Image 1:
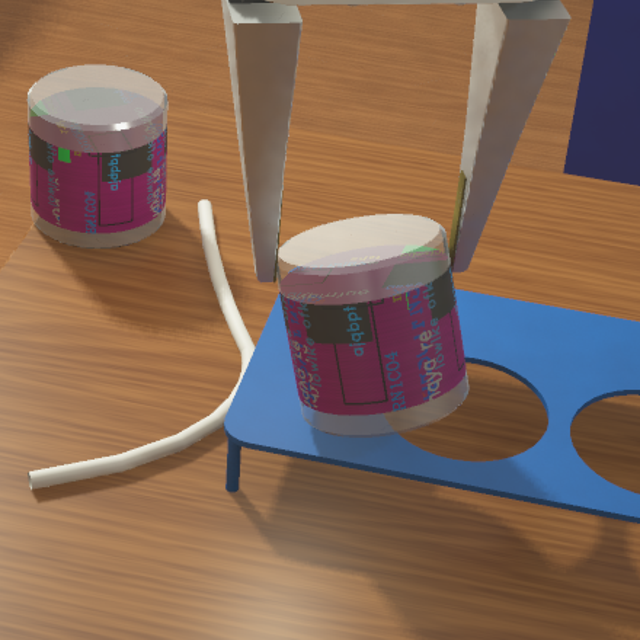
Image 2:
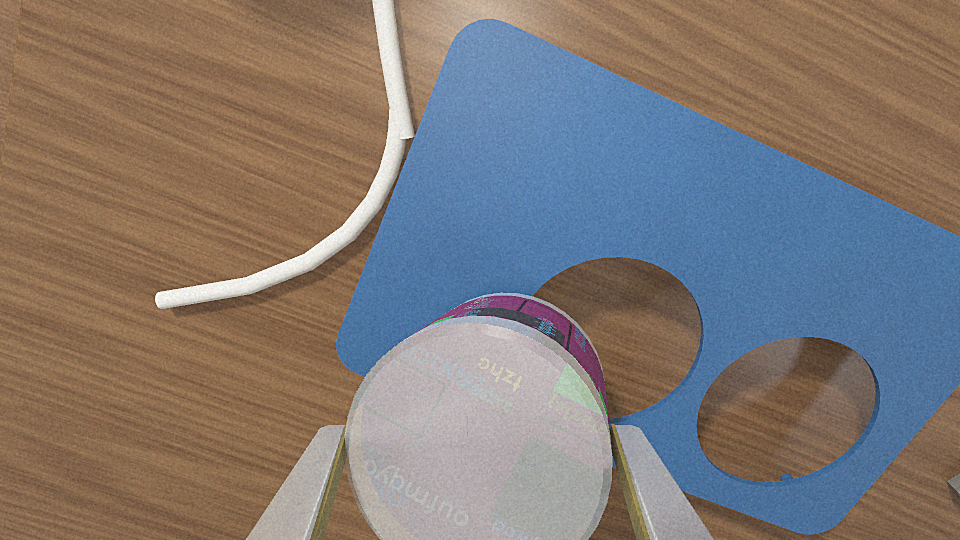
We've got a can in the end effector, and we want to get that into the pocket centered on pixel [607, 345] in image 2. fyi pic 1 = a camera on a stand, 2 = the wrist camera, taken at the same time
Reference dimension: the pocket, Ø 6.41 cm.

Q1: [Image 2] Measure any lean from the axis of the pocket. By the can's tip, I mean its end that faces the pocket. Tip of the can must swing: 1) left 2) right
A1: 1

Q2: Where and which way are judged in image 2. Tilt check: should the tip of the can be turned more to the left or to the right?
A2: left

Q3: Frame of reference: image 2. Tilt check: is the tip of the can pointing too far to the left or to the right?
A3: right

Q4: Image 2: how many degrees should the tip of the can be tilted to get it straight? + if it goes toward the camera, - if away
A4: +20°

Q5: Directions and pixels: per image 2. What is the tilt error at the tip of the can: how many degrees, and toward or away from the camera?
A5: 20° away from the camera

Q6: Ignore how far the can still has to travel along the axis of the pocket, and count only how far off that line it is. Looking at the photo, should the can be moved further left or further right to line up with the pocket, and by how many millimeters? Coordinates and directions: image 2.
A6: Further right, 35.0 mm

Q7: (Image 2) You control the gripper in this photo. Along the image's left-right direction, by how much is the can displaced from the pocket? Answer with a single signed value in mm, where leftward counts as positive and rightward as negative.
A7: +35.0 mm

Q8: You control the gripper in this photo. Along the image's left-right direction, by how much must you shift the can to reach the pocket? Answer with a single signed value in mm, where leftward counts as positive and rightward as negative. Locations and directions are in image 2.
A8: -35.0 mm
